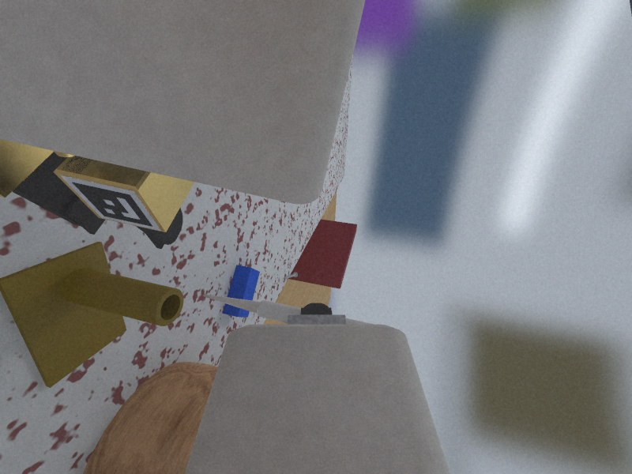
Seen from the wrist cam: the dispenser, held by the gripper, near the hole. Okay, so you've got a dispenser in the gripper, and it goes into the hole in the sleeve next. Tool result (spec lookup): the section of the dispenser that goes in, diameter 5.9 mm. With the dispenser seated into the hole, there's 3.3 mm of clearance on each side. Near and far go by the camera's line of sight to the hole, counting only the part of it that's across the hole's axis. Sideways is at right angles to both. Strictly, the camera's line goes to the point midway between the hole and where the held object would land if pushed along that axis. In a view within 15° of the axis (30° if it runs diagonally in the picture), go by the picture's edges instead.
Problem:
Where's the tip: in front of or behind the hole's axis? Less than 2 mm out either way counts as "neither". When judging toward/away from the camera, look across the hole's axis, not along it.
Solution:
Behind

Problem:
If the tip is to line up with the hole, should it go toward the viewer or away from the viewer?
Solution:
Toward
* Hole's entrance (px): [170, 307]
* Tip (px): [204, 295]
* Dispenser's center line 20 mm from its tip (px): [238, 303]
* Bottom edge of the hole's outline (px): [165, 320]
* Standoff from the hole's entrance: 11.4 mm
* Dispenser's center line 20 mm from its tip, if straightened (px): [238, 303]
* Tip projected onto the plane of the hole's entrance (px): [185, 291]
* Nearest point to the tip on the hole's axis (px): [190, 312]
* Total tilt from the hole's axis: 0°
